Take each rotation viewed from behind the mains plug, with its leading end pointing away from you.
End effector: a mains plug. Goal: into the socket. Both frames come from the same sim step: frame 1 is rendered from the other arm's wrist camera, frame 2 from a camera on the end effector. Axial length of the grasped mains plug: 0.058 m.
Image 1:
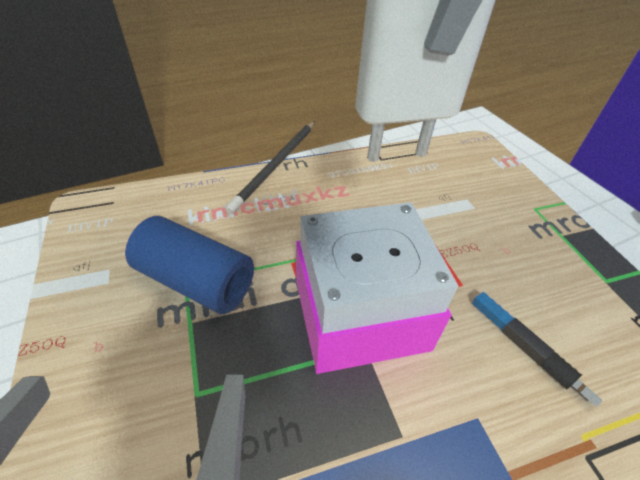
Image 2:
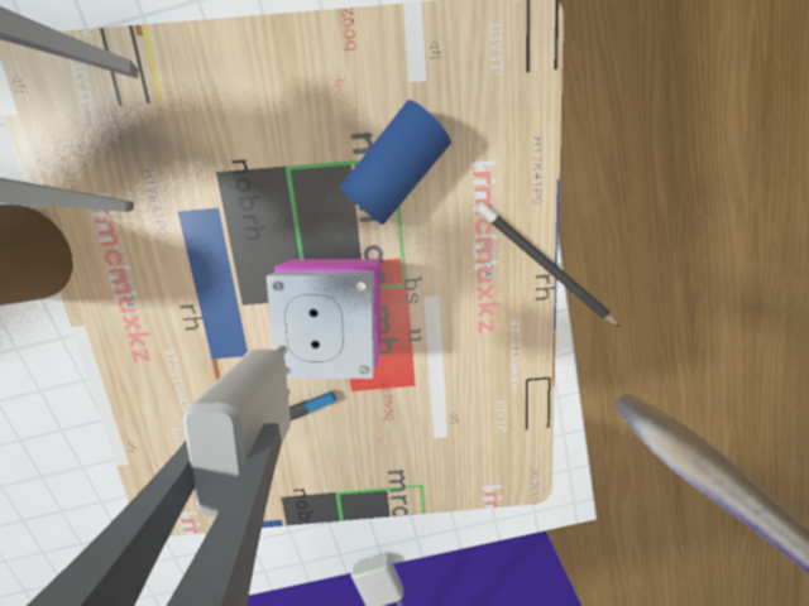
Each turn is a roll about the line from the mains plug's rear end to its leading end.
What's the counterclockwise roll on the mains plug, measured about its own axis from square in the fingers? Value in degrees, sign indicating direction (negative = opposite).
0.0
